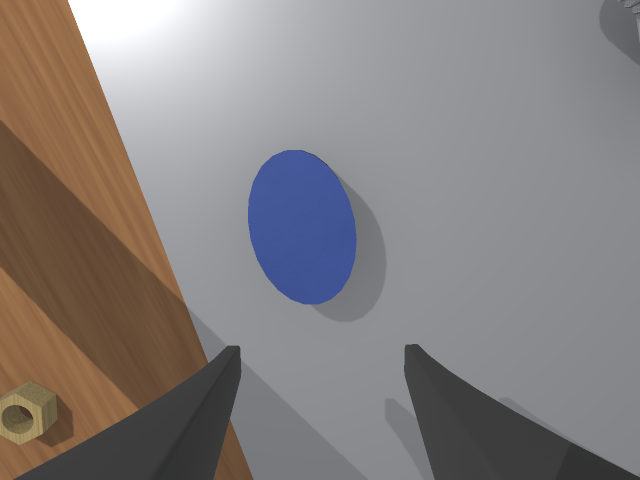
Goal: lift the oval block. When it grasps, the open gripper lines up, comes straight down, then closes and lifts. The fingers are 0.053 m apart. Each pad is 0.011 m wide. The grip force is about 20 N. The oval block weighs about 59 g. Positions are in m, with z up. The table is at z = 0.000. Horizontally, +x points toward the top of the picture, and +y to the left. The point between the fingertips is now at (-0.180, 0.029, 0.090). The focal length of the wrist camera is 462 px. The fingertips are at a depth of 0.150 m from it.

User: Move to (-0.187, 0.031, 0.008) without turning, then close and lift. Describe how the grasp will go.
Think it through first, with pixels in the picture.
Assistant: Open fingertips: (264, 300) and (370, 299)
Their height above the table: 0.008 m
Way in: clear.
The fingers overlap it by 0.017 m from their tips.
They meet a corner or a slope.
That's too steep for friction to hold.
Answer: It slips out as the fingers close.

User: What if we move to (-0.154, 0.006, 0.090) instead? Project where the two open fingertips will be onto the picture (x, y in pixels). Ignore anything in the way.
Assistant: (309, 284) and (478, 282)

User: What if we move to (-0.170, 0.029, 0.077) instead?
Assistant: (246, 316) and (398, 315)
